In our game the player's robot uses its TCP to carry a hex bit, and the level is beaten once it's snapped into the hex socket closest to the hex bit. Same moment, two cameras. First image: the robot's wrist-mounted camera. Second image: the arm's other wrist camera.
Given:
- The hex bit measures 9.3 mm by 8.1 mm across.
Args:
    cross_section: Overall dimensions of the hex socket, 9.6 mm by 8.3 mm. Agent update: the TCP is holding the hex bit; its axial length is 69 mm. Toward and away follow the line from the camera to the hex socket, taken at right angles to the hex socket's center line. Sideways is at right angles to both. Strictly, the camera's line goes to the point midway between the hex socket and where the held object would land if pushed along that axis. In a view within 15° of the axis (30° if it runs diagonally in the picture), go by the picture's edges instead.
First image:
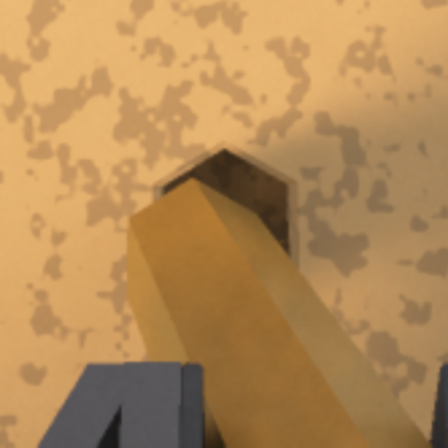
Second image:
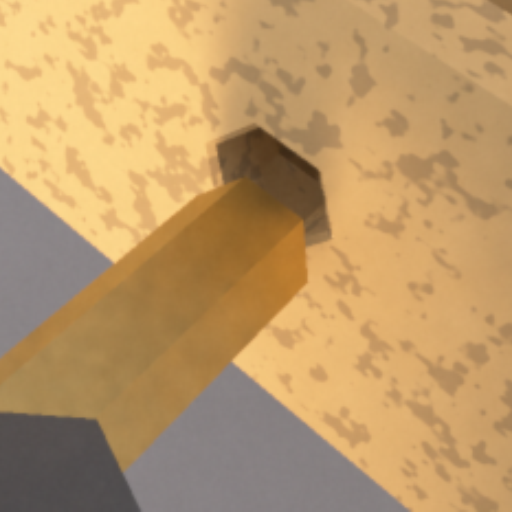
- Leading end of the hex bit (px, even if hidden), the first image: [190, 252]
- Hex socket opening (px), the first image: [225, 226]
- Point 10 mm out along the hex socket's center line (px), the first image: [223, 264]
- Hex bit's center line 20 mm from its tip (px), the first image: [243, 350]
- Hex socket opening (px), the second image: [267, 189]
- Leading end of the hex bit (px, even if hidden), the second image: [254, 234]
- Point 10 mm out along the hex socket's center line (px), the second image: [185, 266]
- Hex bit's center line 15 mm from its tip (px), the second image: [142, 338]
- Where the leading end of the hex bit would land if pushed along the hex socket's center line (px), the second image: [270, 218]
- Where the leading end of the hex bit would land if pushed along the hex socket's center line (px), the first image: [191, 244]
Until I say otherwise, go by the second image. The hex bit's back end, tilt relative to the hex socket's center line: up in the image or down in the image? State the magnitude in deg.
1° up
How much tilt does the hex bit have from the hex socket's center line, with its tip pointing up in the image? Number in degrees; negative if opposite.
-1
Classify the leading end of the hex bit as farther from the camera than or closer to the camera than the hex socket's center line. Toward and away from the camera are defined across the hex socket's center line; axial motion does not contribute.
Farther
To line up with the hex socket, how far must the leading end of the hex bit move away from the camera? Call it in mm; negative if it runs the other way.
-1.9
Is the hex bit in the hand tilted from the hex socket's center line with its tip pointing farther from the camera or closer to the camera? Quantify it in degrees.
10° farther
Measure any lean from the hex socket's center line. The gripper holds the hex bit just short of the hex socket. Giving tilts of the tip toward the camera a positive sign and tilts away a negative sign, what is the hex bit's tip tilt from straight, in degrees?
-10°
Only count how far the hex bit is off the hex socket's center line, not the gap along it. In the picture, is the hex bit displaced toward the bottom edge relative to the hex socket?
Yes
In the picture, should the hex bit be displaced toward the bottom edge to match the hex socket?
No
